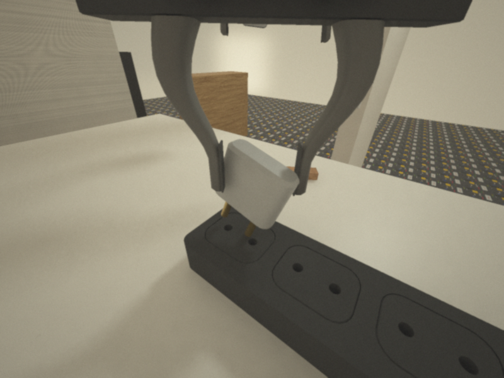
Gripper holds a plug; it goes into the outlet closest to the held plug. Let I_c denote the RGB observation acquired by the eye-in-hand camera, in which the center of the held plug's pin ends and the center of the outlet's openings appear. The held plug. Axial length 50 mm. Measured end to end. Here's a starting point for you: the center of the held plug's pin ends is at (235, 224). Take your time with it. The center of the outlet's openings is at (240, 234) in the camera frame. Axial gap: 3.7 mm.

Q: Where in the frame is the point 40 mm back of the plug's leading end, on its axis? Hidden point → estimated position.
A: (257, 174)
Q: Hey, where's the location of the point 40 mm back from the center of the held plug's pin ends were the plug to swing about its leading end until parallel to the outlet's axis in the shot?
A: (234, 165)
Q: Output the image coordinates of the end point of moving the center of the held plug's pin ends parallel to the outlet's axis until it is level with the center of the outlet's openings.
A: (236, 228)
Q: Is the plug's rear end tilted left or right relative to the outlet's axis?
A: right
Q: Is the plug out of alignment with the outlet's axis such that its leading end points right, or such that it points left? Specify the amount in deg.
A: left, 16°
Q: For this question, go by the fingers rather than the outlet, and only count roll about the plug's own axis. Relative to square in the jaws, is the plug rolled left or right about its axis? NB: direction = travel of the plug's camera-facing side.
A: left
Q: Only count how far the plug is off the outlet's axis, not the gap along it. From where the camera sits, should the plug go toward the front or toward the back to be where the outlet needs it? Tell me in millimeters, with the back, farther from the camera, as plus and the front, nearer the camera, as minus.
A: -4.8 mm
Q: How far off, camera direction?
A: 4.8 mm too far from the camera.
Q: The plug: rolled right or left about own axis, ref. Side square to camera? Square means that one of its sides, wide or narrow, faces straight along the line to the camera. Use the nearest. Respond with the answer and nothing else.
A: left
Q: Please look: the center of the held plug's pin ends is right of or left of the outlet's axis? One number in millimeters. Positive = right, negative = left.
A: -2.4
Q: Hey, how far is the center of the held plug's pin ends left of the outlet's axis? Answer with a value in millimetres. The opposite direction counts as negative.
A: 2.4
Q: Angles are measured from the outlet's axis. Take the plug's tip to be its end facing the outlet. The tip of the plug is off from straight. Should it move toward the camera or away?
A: toward
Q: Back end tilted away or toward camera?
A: toward
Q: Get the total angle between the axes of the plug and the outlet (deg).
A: 19°
